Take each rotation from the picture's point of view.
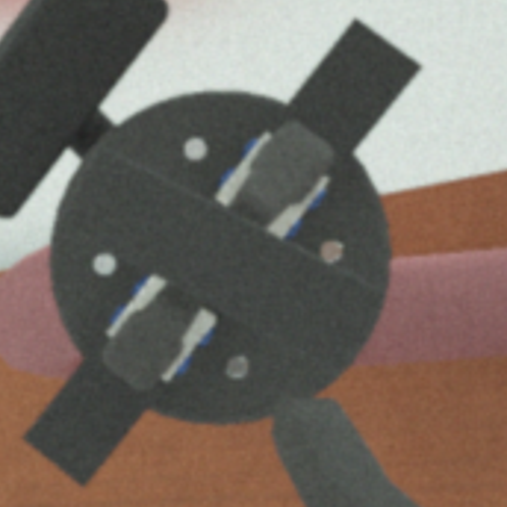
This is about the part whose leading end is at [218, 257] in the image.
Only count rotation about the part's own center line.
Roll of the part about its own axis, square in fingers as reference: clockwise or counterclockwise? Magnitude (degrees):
counterclockwise, 9.9 degrees
